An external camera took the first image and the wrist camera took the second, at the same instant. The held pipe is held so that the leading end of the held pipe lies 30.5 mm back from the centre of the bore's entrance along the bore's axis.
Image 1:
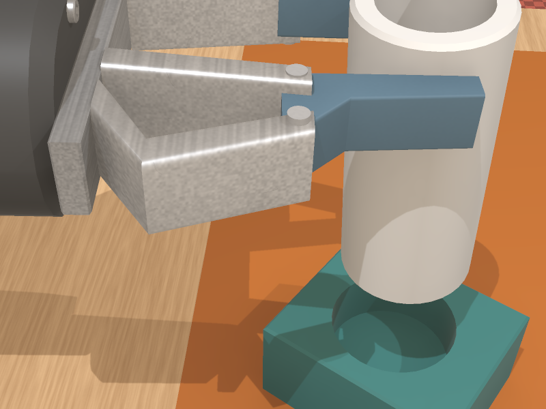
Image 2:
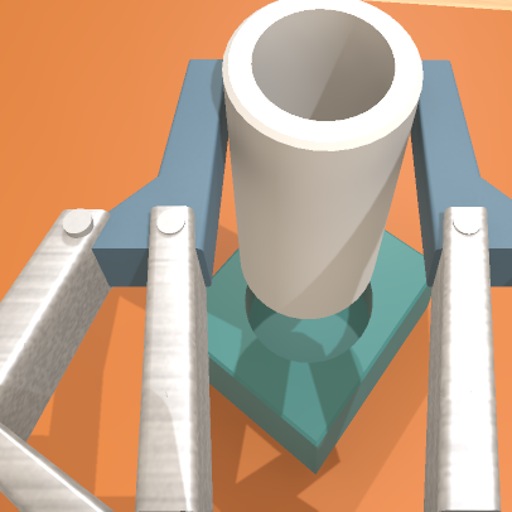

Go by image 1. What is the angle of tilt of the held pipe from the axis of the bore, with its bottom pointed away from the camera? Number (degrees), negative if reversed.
+2.4
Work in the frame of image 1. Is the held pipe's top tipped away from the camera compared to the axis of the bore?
No
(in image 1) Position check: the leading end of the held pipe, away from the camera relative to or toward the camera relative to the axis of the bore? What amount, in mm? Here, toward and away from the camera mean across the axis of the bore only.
0 mm
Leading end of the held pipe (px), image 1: (405, 253)
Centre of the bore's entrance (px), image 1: (393, 321)
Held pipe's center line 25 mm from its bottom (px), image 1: (412, 192)
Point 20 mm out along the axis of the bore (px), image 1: (401, 279)
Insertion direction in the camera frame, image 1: [-0.01, 0.73, 0.68]
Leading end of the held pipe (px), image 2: (308, 251)
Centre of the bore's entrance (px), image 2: (309, 297)
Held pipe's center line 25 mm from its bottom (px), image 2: (311, 208)
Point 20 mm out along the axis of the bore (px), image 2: (309, 268)
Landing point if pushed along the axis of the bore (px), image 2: (307, 297)
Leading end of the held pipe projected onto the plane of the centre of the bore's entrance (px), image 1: (393, 320)
